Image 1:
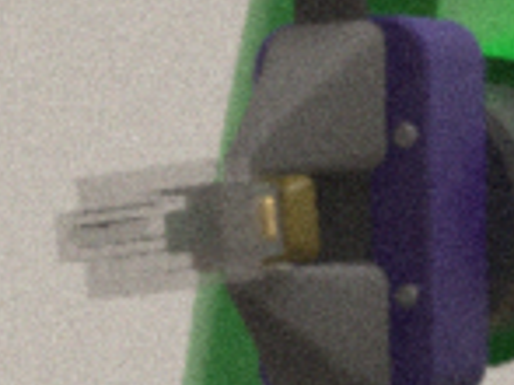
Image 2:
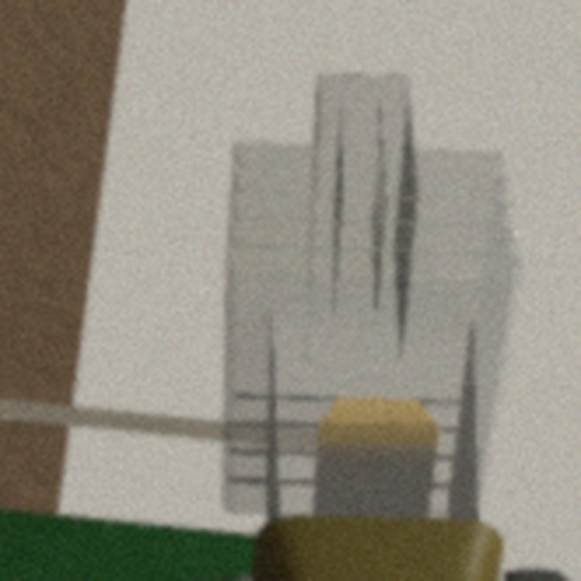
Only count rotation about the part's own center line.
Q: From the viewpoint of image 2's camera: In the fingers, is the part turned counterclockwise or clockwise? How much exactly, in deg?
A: Clockwise, 5 deg
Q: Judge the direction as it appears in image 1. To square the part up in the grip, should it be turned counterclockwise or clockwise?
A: Clockwise
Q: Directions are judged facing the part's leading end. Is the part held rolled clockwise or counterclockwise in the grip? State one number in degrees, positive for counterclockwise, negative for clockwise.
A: 5
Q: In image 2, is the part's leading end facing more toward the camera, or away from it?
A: Away
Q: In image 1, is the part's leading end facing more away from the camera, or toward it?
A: Toward
